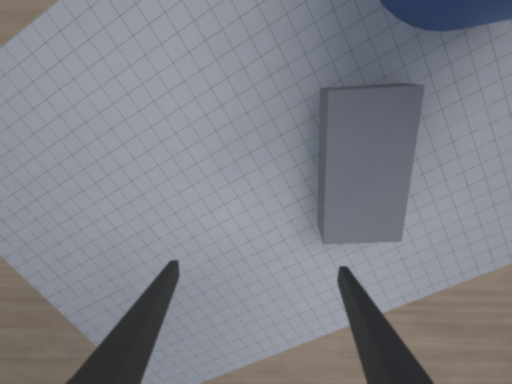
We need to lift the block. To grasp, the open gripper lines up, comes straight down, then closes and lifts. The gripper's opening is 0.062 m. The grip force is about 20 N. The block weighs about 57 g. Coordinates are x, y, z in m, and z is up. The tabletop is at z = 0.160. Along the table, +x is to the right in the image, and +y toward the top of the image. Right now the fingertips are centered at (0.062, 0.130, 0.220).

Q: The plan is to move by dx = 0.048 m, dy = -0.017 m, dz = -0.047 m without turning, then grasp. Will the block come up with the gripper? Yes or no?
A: No

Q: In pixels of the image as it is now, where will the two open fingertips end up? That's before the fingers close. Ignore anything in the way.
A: (290, 242) and (403, 245)

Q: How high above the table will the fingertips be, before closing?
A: 0.013 m
